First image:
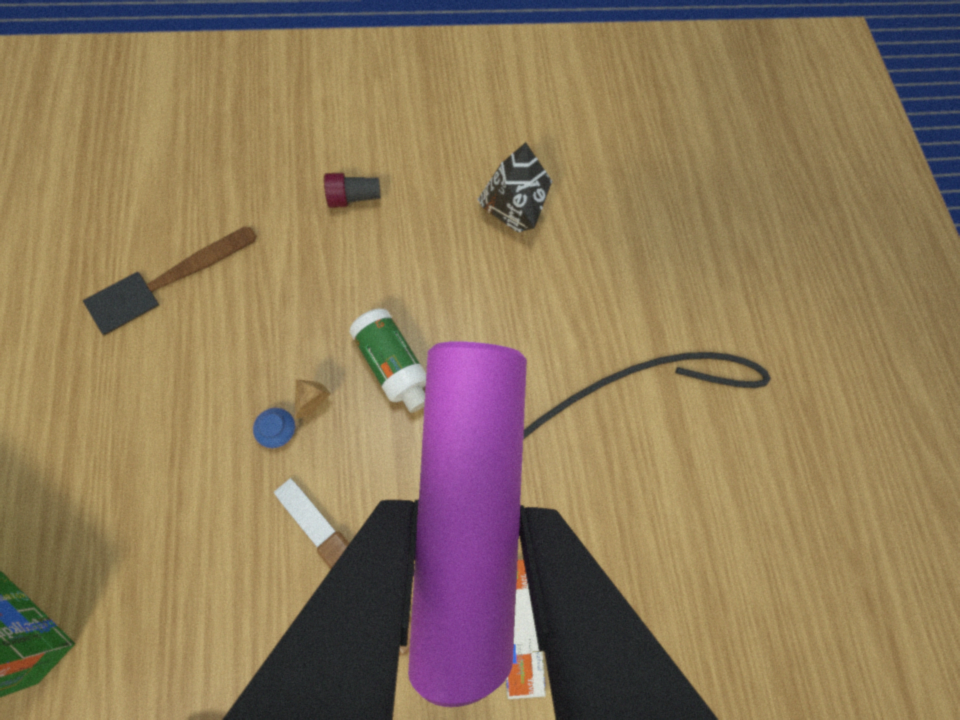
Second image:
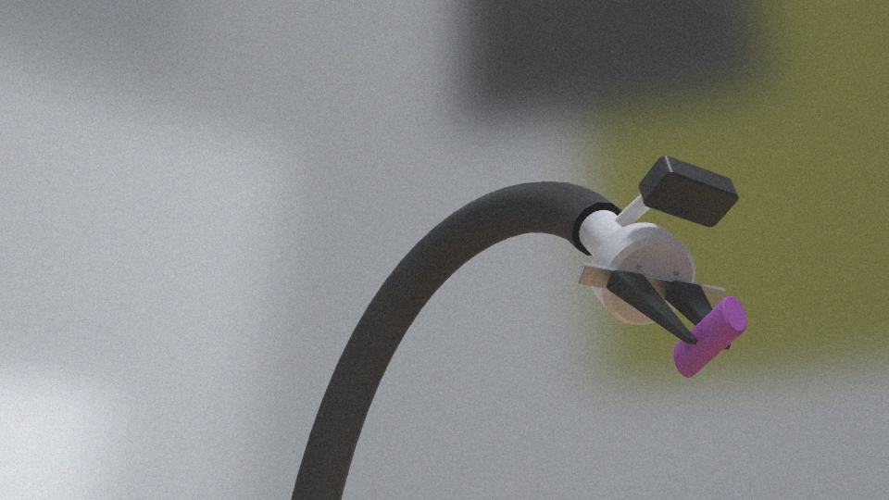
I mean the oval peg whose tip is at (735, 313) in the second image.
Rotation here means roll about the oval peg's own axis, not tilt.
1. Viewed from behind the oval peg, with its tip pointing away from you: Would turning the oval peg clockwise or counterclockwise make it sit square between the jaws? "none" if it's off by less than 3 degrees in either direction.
Clockwise

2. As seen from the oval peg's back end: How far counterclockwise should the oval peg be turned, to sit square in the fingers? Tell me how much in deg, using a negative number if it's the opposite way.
-16

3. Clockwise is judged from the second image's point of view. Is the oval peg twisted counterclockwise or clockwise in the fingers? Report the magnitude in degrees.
16 degrees clockwise
